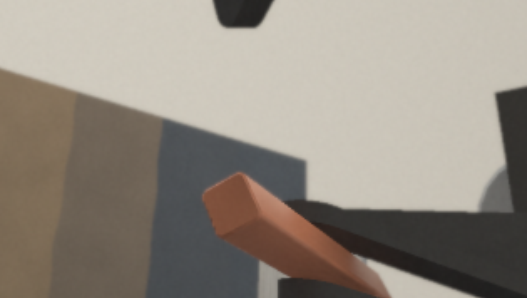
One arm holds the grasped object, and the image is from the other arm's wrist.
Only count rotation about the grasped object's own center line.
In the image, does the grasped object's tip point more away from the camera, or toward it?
Toward
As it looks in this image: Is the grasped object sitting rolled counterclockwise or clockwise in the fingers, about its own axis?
Counterclockwise
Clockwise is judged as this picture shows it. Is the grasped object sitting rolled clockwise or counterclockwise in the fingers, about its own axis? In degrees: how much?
Counterclockwise, 27°
